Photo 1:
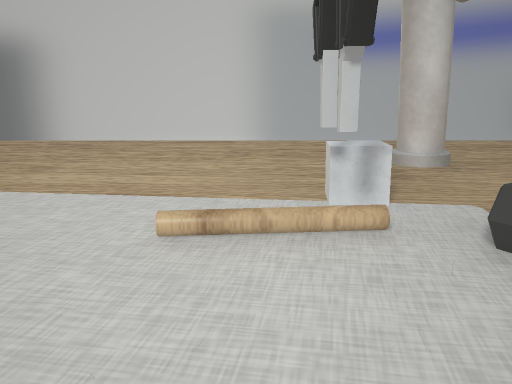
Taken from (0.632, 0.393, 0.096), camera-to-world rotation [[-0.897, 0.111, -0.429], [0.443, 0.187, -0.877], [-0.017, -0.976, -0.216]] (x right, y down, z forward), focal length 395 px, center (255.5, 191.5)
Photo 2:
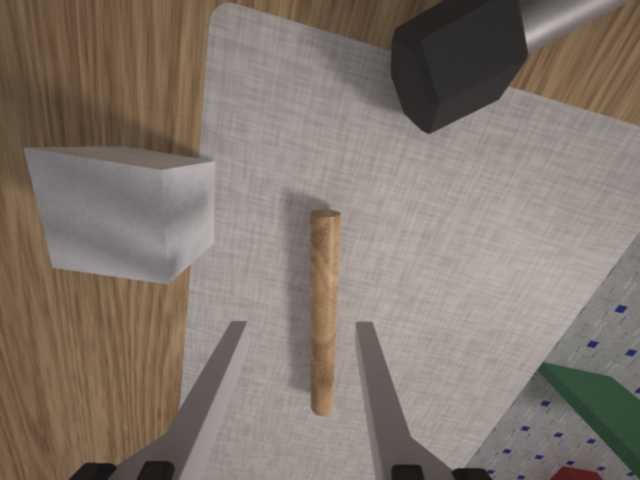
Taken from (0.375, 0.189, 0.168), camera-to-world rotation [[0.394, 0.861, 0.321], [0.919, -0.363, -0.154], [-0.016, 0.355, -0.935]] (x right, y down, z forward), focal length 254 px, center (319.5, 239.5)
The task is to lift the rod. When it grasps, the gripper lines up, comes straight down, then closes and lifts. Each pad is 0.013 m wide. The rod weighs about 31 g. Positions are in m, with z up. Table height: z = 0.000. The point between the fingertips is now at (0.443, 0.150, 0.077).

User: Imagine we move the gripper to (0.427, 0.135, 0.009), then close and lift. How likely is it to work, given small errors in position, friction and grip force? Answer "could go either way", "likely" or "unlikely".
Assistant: unlikely

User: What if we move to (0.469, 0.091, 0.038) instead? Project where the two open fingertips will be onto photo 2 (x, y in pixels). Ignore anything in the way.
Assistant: (206, 348) and (277, 348)

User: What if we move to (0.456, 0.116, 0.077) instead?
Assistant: (200, 373) and (298, 374)

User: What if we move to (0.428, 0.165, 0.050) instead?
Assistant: (275, 263) and (366, 263)

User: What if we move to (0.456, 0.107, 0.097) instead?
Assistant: (160, 420) and (274, 421)
